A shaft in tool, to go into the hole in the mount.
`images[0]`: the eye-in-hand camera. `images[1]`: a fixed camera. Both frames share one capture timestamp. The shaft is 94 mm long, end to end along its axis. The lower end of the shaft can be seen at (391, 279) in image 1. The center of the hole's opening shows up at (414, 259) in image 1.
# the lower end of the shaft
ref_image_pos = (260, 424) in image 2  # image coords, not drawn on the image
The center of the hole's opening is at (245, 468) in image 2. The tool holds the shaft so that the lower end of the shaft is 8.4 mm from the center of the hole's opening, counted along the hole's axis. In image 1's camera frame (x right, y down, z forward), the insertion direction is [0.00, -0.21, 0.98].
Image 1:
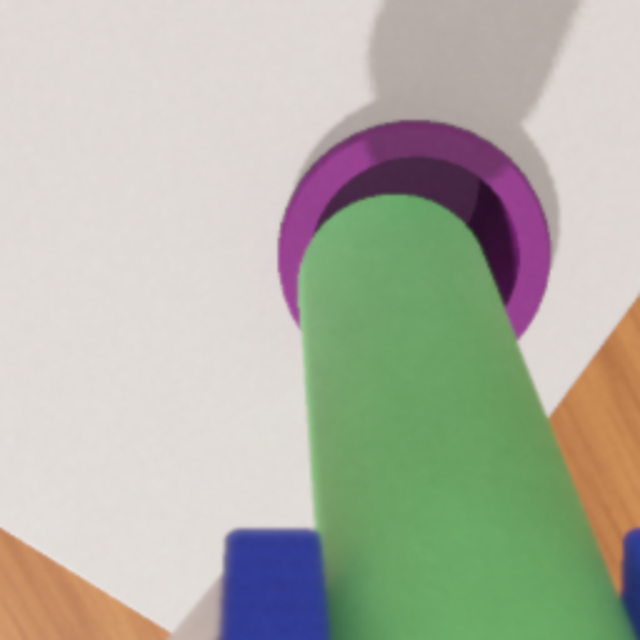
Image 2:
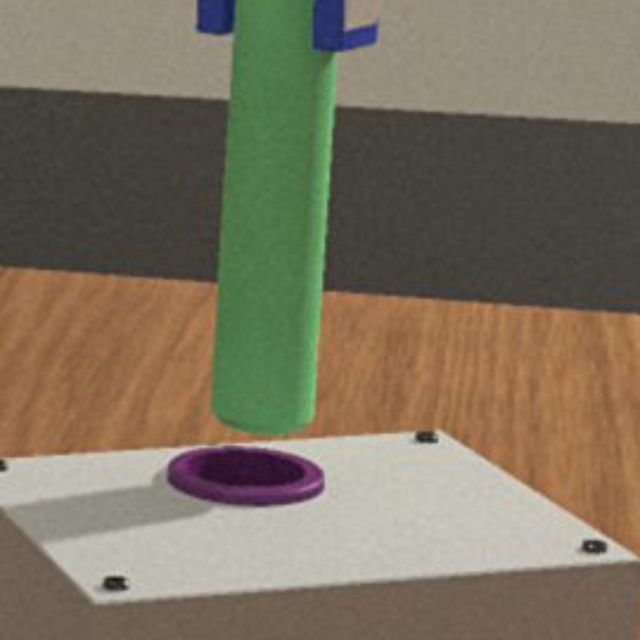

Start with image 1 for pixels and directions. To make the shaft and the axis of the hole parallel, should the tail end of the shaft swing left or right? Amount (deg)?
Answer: Left, 0.1°
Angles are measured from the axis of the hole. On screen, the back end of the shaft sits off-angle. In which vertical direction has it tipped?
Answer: Down
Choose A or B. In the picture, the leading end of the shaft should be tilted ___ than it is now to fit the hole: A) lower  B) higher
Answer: A
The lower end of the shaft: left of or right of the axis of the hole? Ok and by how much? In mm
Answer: Left, 2.8 mm
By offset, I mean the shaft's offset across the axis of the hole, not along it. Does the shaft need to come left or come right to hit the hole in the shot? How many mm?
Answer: Right, 2.8 mm
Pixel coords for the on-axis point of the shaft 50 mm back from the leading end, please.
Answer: (443, 509)
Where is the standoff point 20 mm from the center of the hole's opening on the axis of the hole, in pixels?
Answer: (433, 316)
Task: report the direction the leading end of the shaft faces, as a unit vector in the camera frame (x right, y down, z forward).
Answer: [0.00, -0.26, 0.97]
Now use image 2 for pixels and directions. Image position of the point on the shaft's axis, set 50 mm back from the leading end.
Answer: (279, 130)
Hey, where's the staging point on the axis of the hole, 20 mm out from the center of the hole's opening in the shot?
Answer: (250, 353)
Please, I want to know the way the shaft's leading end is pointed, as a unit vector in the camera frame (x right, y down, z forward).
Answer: [-0.05, 0.99, 0.09]
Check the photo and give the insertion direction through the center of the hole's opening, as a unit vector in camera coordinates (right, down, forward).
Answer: [-0.02, 0.99, 0.13]
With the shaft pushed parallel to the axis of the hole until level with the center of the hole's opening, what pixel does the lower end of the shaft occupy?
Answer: (258, 472)
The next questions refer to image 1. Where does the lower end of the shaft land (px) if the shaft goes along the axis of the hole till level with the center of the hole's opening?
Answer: (385, 257)
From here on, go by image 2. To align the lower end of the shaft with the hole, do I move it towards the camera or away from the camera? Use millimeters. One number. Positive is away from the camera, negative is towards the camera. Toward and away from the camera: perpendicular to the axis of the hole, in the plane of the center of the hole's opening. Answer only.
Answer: 1.7
